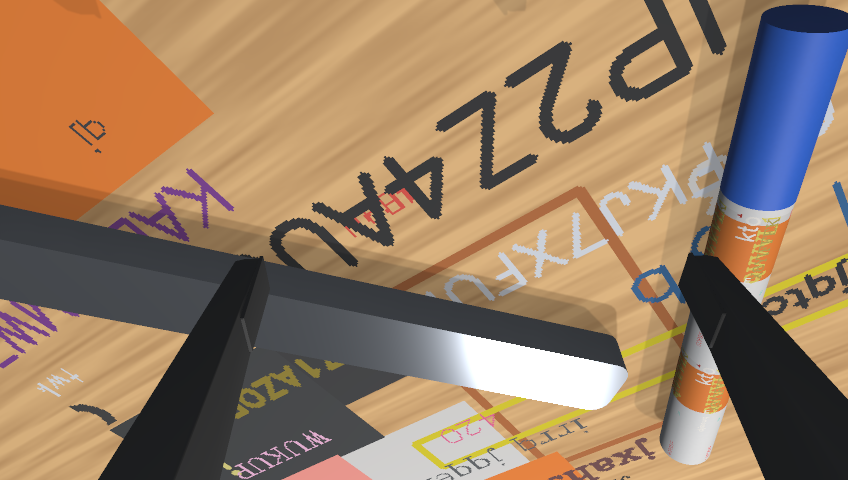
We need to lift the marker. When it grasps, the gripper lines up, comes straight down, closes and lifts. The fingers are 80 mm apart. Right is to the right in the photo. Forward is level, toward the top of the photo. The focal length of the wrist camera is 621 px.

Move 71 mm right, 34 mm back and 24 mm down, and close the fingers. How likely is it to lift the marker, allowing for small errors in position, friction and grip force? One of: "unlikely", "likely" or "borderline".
unlikely

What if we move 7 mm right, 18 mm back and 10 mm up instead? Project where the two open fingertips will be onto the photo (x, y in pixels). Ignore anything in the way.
(305, 374) and (709, 371)

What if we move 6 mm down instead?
(272, 252) and (672, 248)
